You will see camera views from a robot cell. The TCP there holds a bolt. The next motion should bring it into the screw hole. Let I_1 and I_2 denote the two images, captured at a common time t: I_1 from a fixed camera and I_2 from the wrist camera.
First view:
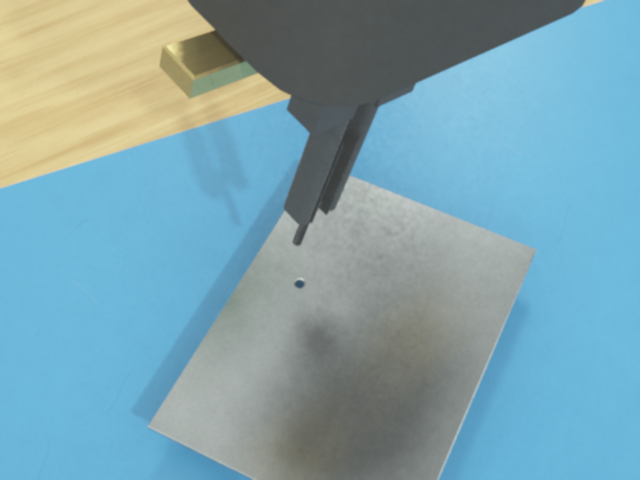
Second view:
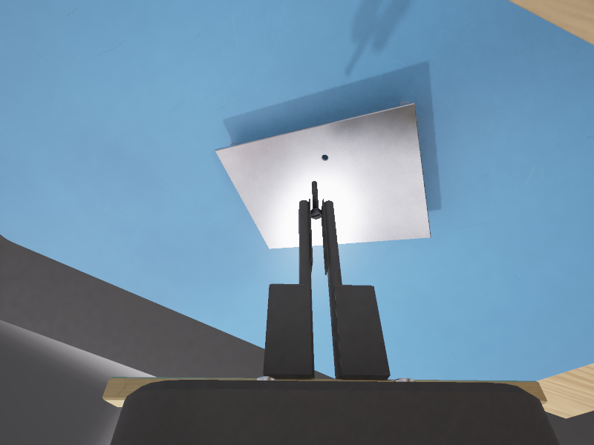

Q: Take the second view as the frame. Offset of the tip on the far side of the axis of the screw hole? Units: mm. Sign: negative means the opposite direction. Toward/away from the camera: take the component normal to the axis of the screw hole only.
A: -0.1
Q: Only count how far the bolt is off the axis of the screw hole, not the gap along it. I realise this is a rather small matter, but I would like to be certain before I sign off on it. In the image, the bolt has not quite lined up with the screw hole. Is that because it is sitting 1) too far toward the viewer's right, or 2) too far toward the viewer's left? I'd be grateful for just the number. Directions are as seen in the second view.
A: 2
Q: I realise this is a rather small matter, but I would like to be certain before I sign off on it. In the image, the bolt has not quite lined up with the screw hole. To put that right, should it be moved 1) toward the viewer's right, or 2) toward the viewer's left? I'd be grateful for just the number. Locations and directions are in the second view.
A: 1
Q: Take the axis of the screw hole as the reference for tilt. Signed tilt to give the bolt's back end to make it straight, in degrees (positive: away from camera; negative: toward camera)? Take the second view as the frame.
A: -2°
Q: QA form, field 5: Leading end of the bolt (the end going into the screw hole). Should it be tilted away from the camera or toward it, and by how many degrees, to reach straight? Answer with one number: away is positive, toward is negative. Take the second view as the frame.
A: 2°
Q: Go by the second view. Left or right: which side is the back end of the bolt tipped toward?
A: Right
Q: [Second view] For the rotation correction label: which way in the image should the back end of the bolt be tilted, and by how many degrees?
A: Left, 15°
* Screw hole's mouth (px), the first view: (299, 283)
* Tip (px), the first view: (296, 242)
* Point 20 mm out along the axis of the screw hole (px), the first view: (299, 251)
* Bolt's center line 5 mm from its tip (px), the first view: (300, 233)
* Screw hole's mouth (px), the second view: (324, 157)
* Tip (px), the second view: (314, 182)
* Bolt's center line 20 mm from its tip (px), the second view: (315, 211)
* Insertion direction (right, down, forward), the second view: [0.25, -0.66, 0.71]
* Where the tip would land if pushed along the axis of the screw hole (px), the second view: (323, 157)
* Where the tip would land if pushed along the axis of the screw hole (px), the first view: (297, 283)
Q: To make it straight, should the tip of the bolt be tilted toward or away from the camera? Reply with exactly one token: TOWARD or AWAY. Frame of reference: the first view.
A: AWAY
